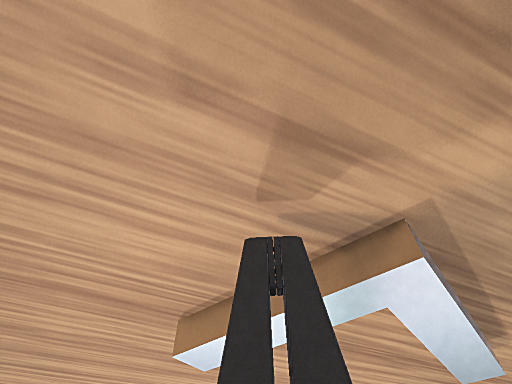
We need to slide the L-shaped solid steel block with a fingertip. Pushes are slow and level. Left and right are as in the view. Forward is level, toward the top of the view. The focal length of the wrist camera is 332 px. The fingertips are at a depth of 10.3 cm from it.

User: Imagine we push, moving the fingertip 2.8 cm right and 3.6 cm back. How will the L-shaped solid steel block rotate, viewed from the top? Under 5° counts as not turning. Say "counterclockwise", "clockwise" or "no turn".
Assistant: no turn

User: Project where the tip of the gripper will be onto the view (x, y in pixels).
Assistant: (342, 302)
